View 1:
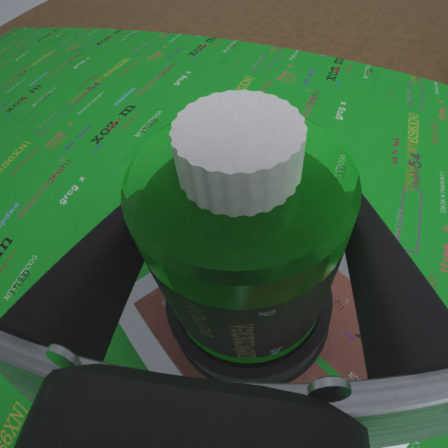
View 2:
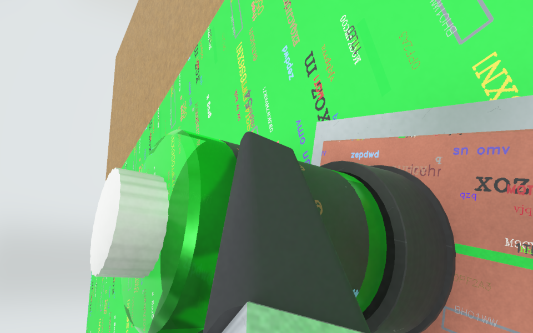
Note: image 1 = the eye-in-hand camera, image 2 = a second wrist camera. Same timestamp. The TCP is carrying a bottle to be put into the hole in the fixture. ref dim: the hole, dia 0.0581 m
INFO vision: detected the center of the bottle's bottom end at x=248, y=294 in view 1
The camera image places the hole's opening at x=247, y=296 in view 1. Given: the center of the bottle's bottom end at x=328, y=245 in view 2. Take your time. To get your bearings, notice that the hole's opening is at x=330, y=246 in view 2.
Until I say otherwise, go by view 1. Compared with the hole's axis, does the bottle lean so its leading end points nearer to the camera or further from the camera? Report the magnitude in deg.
Nearer, 1 degree
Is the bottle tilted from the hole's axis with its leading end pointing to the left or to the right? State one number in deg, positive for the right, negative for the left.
-2
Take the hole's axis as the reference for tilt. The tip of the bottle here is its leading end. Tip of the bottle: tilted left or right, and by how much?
Left by 2°
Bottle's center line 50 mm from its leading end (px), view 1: x=242, y=218
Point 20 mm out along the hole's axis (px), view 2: x=288, y=243
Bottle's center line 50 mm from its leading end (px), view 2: x=209, y=232
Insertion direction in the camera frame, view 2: [0.82, 0.17, 0.54]
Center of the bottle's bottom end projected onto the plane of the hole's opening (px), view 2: x=330, y=245
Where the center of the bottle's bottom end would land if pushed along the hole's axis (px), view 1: x=248, y=295
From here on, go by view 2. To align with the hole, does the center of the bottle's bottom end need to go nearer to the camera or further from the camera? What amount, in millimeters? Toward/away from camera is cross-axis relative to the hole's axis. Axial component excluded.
0.0 mm
